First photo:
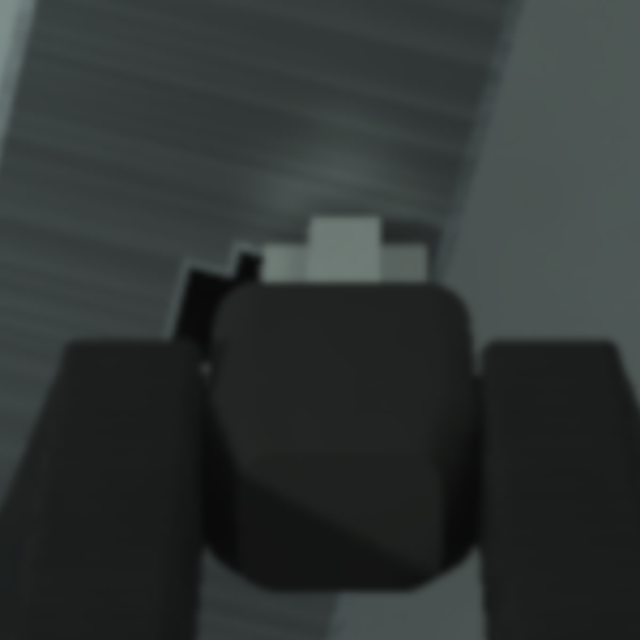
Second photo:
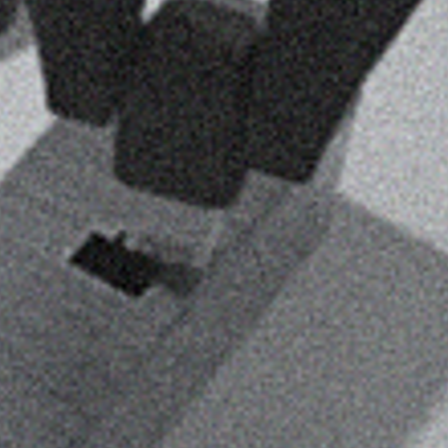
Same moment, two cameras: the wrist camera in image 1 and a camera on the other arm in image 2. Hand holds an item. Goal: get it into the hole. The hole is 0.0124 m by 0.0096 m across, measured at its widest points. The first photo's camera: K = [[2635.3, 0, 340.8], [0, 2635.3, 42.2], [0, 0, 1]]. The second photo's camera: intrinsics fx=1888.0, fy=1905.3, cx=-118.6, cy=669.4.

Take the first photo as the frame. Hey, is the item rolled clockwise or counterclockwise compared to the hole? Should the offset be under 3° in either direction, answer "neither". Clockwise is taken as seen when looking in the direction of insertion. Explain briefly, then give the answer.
Across its tip, its midline runs from (266, 287) to (425, 287)
Matched to the hole, that would run from (268, 268) to (422, 306)
So it's rolled about 14° counterclockwise
Answer: Counterclockwise
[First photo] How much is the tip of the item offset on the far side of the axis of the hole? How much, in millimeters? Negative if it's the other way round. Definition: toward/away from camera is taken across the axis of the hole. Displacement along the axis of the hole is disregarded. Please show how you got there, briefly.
The first photo: tip at (345, 287), hole at (258, 330)
The second photo: tip at (171, 242), hole at (115, 265)
Let g be the gap along the axis, d the offset away from the first photo's camera, and s the offset to the right in the first photo
s ≈ 6.2 mm
In the first photo it looks -3.7 mm out along the axis: 0.38 g + 0.92 d - 0.04 s = -3.7
In the second photo it looks 3.7 mm out along the axis: 0.64 g - 0.73 d - 0.22 s = 3.7
Solving: g = 2.5 mm, d = -4.8 mm
Answer: -4.8
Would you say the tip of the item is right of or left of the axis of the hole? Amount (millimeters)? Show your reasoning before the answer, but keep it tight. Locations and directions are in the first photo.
Tip at (345, 287), hole at (258, 330)
Gap along the axis ≈ 2.5 mm
Pushed straight in, it lands at (345, 274)
Its miss has a component of 84.1 px right
Scale that way ≈ 13.48 px/mm
Offset = 84.1 / 13.48 = 6.2 mm
Answer: 6.2 mm right
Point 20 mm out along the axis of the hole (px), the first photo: (247, 444)
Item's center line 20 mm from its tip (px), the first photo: (342, 398)
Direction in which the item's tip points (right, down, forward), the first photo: [0.01, -0.27, 0.96]
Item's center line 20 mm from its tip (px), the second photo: (186, 138)
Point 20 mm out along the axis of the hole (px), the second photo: (126, 163)
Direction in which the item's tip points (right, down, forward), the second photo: [0.04, 0.47, 0.88]
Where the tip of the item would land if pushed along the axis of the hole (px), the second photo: (169, 254)
